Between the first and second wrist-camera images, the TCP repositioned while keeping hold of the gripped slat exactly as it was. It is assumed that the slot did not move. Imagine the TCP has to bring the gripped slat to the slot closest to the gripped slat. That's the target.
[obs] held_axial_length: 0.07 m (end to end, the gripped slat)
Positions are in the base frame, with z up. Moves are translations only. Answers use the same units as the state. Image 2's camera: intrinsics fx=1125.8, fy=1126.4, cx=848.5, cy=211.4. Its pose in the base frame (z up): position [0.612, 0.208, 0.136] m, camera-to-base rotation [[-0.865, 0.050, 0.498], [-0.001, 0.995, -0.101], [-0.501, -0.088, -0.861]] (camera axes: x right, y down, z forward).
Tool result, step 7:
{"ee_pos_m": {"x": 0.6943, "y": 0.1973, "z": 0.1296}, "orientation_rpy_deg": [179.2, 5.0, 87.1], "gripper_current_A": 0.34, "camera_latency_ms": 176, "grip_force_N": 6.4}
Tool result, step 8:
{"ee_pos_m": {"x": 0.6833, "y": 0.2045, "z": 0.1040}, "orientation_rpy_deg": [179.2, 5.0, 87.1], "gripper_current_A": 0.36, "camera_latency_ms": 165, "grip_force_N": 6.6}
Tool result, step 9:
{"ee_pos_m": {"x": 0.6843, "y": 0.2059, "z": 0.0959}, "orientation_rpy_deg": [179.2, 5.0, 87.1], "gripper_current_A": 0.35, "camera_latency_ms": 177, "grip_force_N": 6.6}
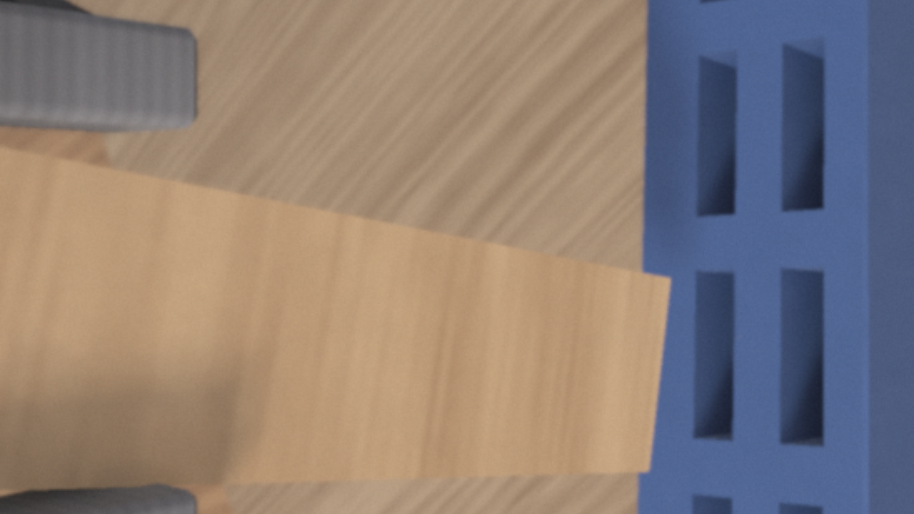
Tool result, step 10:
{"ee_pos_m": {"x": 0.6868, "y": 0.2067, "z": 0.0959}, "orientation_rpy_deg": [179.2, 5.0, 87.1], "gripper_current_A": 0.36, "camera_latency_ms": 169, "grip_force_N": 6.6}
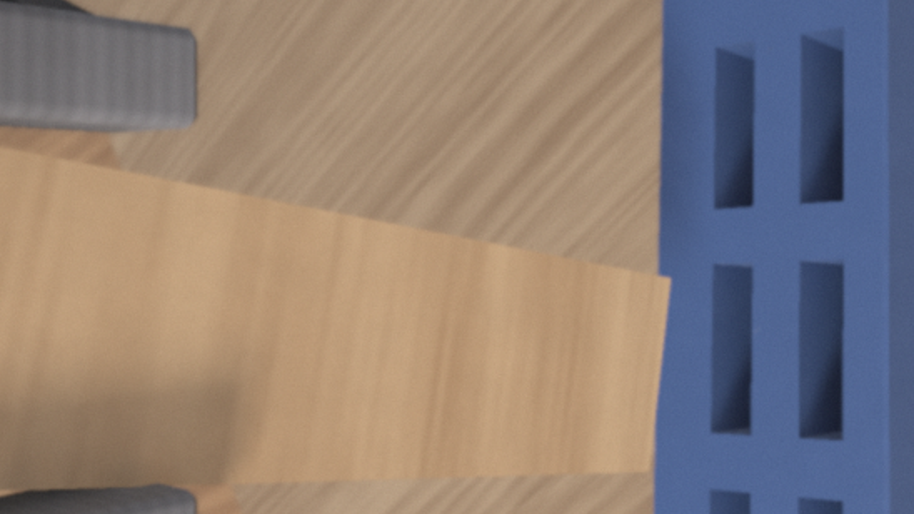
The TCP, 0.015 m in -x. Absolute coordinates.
{"x": 0.6718, "y": 0.2067, "z": 0.0959}

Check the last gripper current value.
0.36 A

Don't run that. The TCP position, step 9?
{"x": 0.6843, "y": 0.2059, "z": 0.0959}
